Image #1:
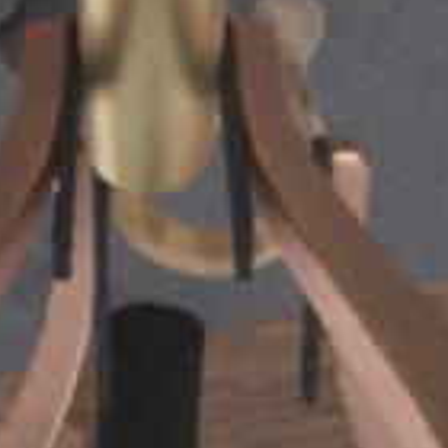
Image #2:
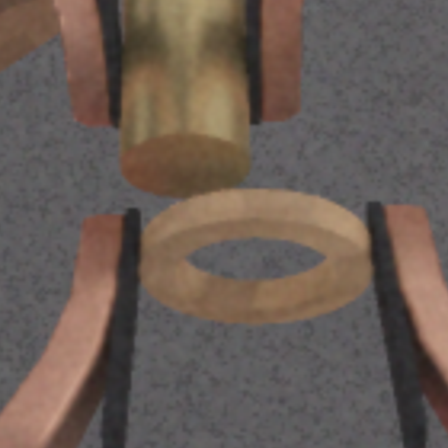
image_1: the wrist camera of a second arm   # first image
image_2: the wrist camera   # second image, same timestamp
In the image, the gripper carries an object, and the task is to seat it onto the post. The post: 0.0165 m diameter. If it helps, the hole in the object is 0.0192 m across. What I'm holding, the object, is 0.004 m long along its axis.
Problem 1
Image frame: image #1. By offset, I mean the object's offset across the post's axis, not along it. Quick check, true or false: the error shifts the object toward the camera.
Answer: False
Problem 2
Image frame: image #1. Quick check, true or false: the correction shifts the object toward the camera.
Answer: True
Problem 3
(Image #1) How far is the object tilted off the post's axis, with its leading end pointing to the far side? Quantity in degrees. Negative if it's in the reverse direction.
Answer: 2
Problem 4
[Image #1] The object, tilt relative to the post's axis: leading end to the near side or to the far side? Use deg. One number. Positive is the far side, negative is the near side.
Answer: 2
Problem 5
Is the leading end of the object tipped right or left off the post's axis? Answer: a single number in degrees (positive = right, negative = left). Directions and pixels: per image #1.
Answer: 1
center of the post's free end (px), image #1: (149, 138)
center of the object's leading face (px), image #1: (210, 169)
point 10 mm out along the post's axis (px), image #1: (149, 179)
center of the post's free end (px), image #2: (185, 167)
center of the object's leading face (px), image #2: (254, 245)
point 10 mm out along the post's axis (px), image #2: (185, 238)
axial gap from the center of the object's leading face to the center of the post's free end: 10.3 mm
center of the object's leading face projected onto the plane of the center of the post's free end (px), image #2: (252, 172)
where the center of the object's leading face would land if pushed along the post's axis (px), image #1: (214, 126)
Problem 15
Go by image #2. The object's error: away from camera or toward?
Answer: Away from the camera.
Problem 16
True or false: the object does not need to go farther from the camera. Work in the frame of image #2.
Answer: True
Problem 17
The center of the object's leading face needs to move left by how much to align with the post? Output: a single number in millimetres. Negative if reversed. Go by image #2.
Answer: 8.4
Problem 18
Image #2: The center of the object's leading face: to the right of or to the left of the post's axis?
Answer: right
